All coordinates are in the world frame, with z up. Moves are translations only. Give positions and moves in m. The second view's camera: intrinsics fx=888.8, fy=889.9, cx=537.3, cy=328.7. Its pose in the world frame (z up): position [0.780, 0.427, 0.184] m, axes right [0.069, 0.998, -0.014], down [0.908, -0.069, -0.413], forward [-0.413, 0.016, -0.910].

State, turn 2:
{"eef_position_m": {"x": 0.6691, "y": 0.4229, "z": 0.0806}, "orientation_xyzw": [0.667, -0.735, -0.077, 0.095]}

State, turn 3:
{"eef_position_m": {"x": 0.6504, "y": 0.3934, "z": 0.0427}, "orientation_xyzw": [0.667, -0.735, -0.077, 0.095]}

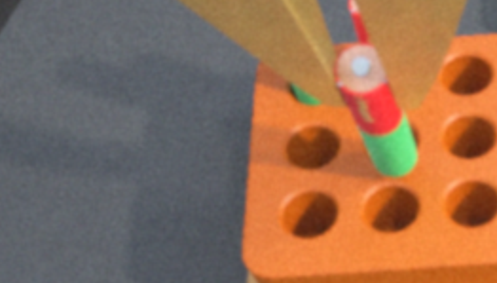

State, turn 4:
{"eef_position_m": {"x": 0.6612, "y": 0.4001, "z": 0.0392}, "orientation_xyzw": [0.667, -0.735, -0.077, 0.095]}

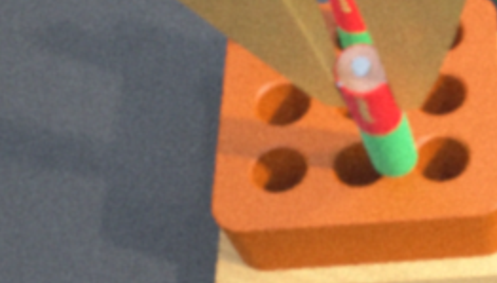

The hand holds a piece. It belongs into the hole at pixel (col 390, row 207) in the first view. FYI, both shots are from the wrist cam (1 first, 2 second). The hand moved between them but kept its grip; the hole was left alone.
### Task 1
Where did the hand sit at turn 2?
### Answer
{"x": 0.6691, "y": 0.4229, "z": 0.0806}

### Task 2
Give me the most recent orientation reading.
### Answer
[0.667, -0.735, -0.077, 0.095]
